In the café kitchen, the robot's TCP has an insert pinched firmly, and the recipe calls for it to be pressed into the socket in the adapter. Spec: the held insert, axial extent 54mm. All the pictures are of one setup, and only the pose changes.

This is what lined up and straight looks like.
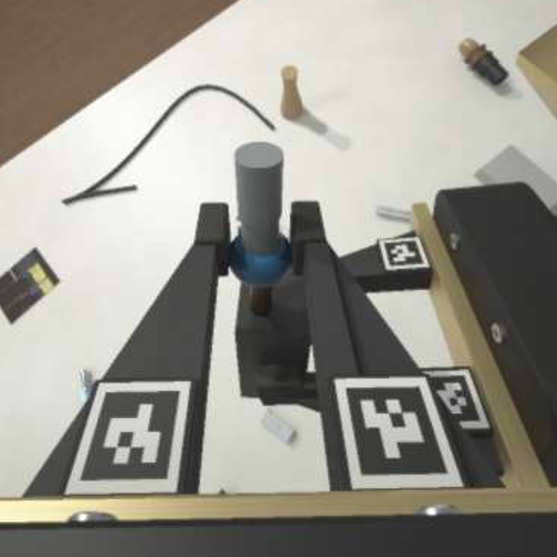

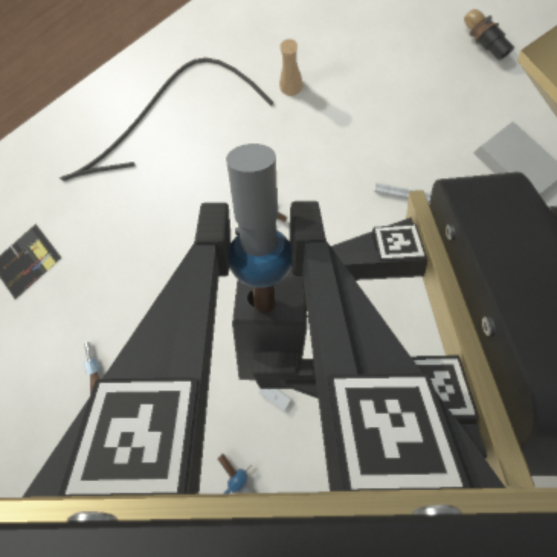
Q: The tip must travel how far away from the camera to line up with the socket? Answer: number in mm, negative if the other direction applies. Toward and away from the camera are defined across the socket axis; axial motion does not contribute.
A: 2.6
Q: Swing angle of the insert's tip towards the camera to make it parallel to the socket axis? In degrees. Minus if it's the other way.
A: -3
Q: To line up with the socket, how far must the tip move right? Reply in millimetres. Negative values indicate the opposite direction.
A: -2.0
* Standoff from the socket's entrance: 0.4 mm

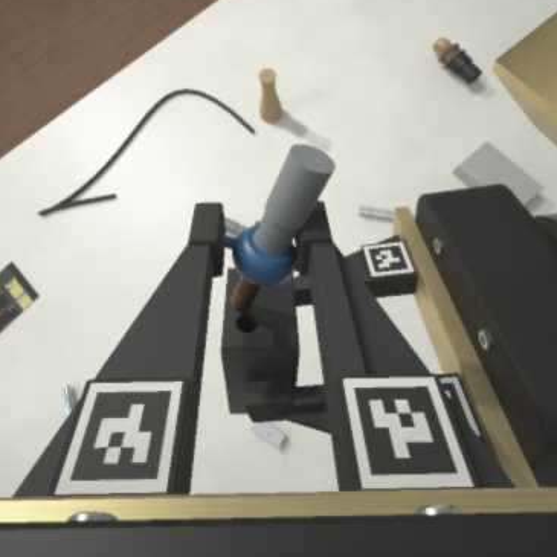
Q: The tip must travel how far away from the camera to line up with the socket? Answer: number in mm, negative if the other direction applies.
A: -4.5
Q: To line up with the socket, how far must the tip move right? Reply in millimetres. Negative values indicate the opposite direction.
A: 1.7
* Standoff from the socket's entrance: 3.1 mm

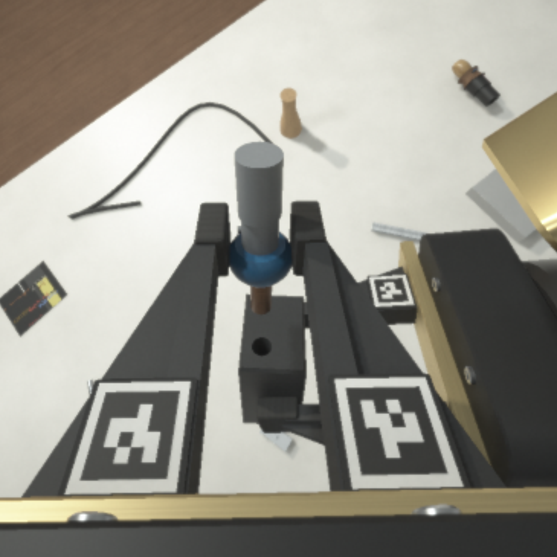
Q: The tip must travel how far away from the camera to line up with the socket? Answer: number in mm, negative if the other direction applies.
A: -0.1
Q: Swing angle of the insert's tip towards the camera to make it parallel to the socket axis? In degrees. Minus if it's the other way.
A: 0
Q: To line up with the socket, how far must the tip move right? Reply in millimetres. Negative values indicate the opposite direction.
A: 0.0
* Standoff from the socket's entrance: 22.6 mm

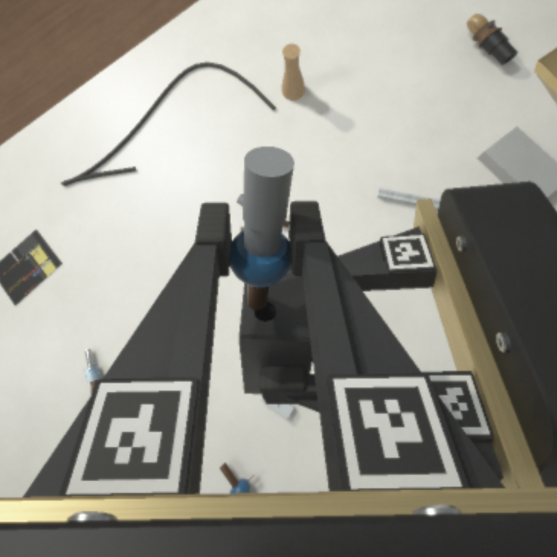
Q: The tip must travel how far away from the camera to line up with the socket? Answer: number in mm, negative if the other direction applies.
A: -3.1
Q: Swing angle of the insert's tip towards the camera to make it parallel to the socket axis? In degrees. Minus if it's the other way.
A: 0
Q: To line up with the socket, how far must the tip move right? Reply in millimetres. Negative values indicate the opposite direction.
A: 2.5
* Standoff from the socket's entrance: 0.6 mm

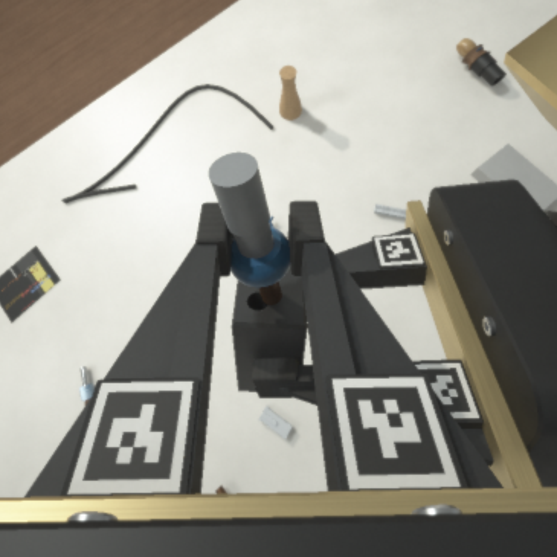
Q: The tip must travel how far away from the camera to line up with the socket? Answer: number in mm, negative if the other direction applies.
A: -1.2
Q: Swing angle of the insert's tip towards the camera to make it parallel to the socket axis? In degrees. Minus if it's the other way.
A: 8
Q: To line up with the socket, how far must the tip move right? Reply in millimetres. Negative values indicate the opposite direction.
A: -4.5
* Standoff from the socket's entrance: 0.8 mm

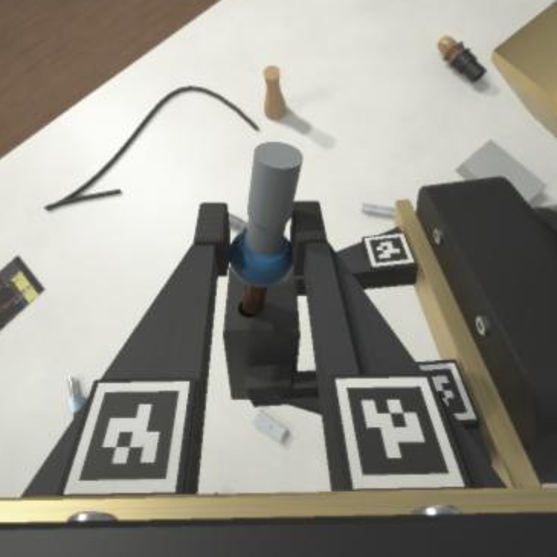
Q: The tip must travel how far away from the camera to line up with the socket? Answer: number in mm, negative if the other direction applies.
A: -0.2
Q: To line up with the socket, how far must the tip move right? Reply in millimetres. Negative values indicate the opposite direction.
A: -1.2
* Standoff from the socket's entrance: 0.5 mm

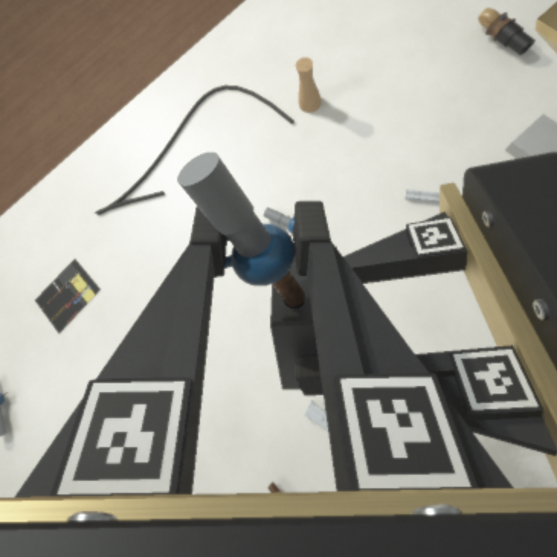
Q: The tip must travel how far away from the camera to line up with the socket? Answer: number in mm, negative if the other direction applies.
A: 1.3
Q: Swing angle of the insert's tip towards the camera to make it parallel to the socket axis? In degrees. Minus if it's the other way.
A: 1
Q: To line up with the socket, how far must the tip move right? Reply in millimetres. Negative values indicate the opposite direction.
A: -0.4
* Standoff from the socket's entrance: 2.4 mm
